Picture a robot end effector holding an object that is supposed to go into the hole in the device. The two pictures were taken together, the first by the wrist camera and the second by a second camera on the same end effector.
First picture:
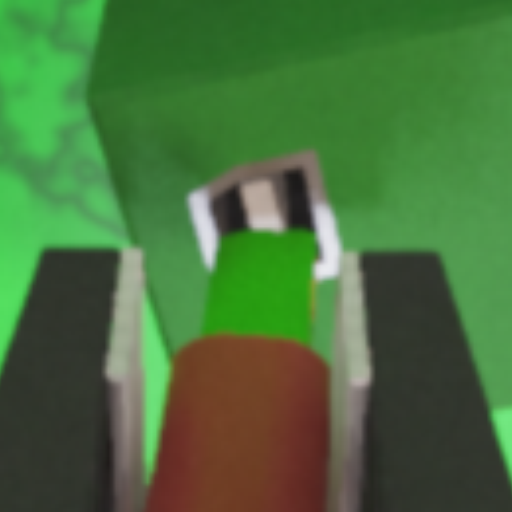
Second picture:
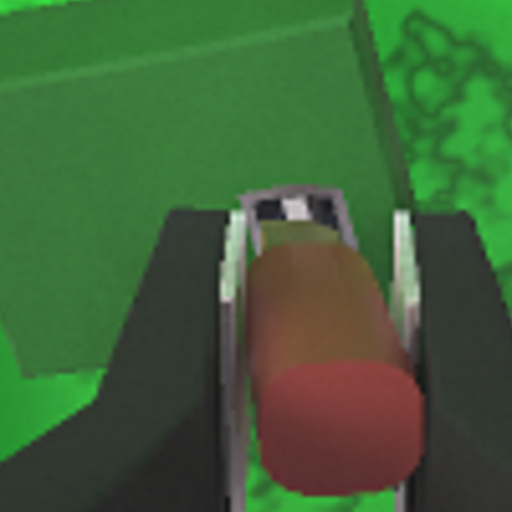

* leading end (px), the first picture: (266, 268)
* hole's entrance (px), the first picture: (265, 225)
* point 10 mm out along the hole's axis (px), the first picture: (265, 293)
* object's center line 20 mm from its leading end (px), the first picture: (240, 476)
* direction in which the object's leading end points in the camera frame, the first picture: [0.12, -0.70, 0.70]
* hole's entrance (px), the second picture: (301, 230)
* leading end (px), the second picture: (299, 258)
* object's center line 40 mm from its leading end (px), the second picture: (339, 423)
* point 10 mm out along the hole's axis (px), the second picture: (299, 279)
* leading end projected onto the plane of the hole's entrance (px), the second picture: (300, 228)
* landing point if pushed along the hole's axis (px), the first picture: (265, 227)

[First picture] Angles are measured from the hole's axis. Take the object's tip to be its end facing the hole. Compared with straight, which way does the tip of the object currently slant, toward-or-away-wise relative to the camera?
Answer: Toward the camera

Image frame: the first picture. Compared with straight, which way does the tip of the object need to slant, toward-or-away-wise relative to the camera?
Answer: Away from the camera

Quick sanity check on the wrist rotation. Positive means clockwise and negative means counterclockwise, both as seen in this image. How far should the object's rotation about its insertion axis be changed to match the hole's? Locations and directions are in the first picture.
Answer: -14°

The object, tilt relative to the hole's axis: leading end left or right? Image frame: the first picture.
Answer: right

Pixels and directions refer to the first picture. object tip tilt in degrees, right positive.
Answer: 5
